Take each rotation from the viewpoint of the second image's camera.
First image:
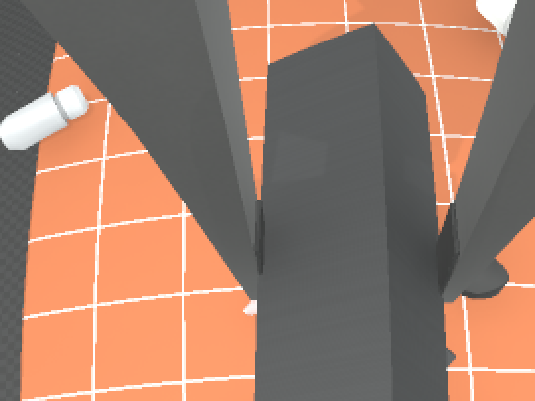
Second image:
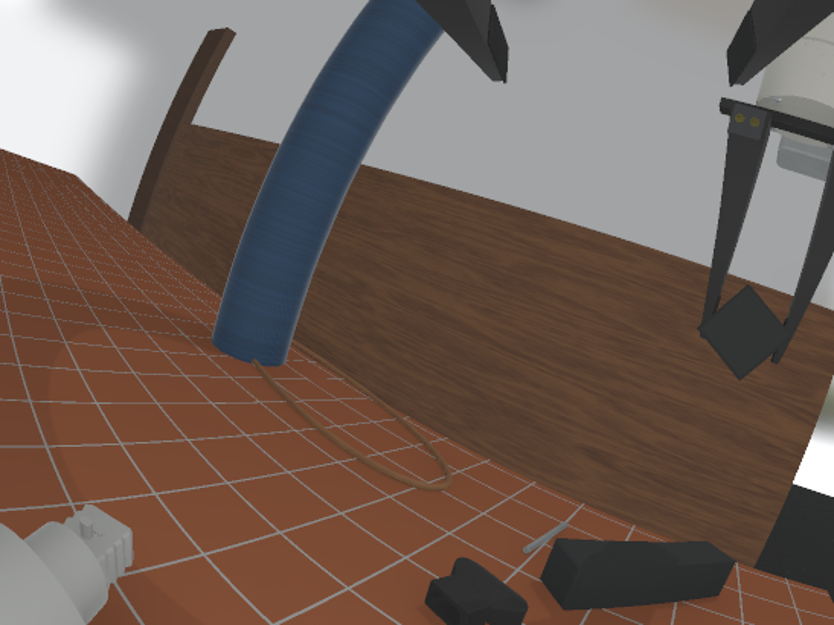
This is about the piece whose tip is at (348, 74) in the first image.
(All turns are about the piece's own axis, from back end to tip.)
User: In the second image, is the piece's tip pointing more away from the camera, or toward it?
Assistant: Toward
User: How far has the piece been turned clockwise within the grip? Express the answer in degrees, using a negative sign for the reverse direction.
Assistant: 31
